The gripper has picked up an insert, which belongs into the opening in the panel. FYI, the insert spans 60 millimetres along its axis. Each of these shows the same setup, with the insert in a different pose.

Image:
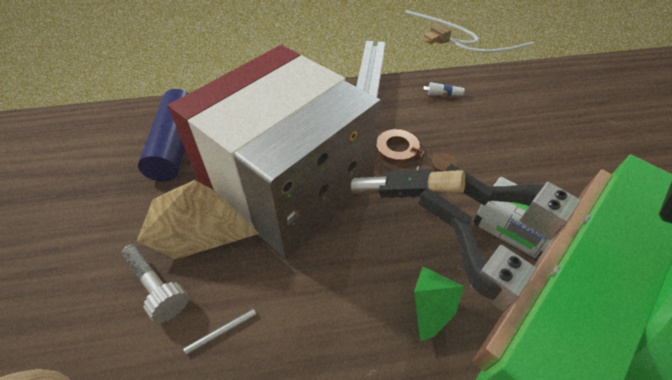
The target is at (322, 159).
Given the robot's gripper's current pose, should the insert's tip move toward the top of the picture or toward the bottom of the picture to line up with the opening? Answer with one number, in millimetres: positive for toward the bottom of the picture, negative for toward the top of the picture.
-2.5

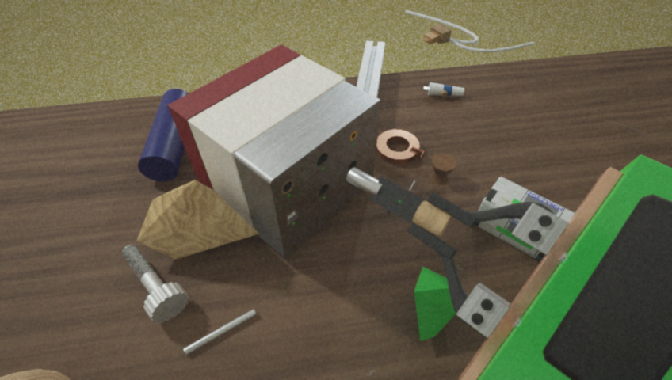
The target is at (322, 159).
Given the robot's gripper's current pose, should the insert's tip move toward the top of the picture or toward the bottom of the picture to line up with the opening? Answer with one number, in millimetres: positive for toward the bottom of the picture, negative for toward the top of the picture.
2.1
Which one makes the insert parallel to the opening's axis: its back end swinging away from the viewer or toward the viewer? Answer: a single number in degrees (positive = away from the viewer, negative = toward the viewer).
-3

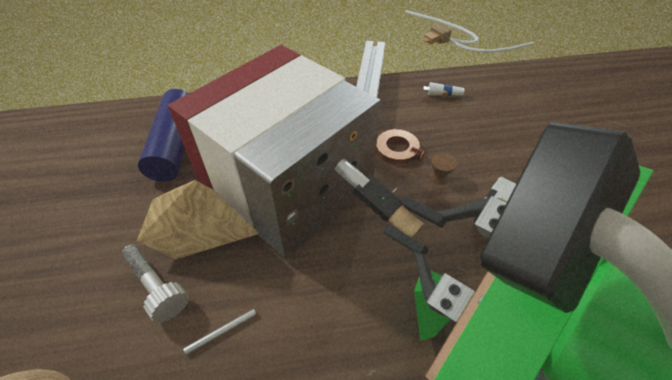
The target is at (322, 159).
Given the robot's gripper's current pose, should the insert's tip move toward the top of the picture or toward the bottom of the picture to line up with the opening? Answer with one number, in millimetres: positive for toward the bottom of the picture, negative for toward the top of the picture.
3.5
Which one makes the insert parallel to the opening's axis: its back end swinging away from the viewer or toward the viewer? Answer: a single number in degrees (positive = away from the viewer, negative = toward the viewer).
-14

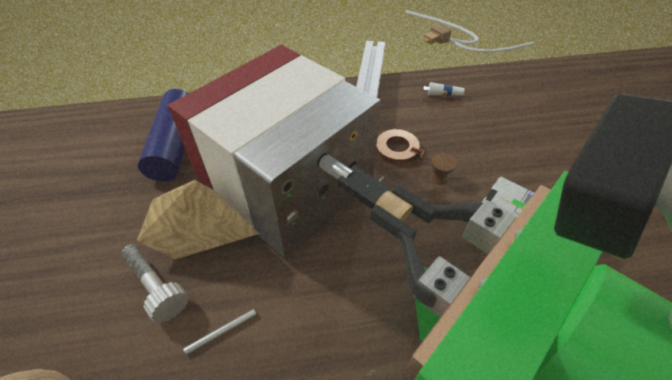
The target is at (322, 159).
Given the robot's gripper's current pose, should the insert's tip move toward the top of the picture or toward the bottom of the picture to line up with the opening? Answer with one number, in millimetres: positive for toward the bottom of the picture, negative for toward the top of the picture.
0.0
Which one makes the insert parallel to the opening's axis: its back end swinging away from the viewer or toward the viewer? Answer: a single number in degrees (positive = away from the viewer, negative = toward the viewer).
0

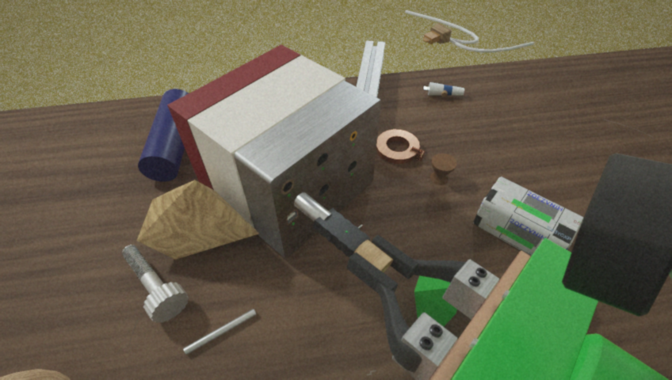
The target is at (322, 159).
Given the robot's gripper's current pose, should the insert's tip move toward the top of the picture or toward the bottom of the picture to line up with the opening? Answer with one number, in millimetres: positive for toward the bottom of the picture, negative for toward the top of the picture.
-26.1
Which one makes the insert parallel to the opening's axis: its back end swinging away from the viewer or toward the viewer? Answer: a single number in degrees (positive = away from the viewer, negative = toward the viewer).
-4

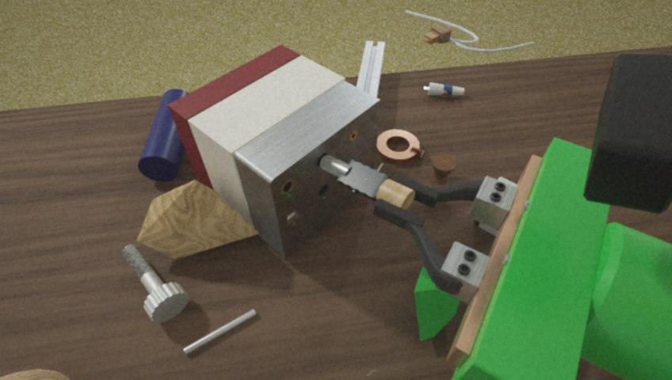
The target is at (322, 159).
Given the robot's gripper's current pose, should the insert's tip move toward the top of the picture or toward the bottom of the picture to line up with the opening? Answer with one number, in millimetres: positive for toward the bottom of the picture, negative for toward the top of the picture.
-0.1
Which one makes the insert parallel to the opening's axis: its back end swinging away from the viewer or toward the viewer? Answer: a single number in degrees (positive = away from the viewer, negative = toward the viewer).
10

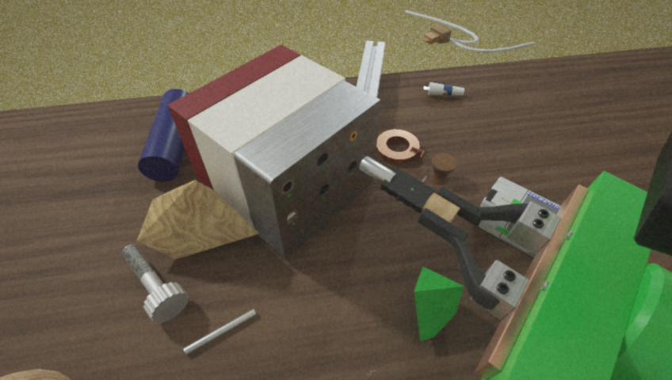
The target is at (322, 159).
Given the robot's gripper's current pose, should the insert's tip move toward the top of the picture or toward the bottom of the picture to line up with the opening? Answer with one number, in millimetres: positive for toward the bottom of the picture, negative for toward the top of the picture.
11.9
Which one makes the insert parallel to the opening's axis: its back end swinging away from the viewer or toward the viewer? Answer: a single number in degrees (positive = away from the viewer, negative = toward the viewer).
-6

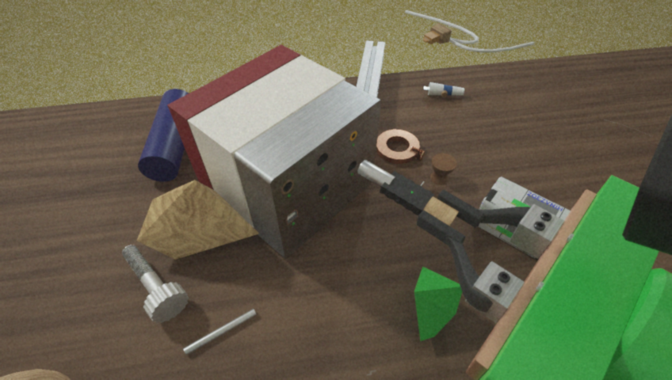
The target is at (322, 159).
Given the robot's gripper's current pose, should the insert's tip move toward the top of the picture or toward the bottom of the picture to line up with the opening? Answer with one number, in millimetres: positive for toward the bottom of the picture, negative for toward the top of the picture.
9.4
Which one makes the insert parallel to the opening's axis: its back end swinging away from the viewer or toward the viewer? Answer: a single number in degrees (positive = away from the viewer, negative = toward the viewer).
-9
